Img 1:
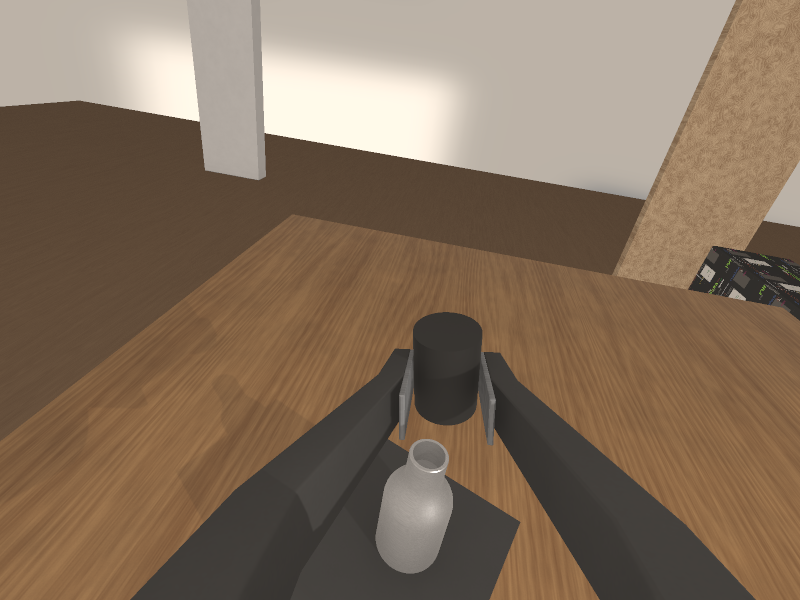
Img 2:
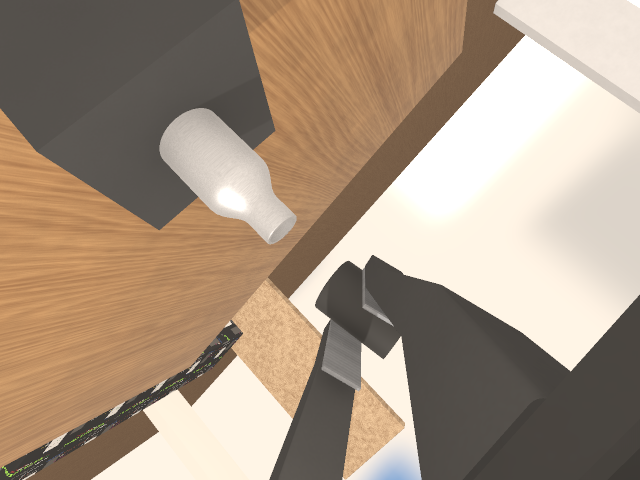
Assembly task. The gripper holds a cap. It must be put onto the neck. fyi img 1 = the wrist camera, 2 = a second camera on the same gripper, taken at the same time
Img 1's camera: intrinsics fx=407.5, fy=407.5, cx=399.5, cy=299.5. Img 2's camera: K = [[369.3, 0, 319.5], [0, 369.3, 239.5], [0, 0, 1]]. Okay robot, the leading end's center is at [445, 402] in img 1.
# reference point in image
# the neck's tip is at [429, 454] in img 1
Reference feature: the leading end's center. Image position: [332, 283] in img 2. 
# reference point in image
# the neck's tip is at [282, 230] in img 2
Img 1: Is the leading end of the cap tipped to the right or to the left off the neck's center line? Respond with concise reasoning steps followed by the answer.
Leading end at [445, 402]
20 mm back along its center line: [446, 354]
If it were straight, that would be at [457, 355]
The difference has a component of 10.8 px to the left
At about 3.31 px/mm, that's 10.8 / 3.31 = 3.3 mm
Its back end leans asin(3.3 / 20) = 9° that way, so its leading end points to the right
So: Right

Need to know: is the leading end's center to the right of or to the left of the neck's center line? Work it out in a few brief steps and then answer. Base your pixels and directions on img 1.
Leading end at [445, 402], neck at [429, 454]
Gap along the axis ≈ 27.3 mm
Pushed straight on, it lands at [431, 456]
Its miss has a component of 2.3 px to the right
Scale that way ≈ 2.78 px/mm
Offset = 2.3 / 2.78 = 0.8 mm
So: Right
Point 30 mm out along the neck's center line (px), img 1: [444, 394]
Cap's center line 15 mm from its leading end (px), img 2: [366, 309]
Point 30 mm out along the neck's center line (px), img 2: [339, 287]
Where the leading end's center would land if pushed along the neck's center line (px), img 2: [280, 231]
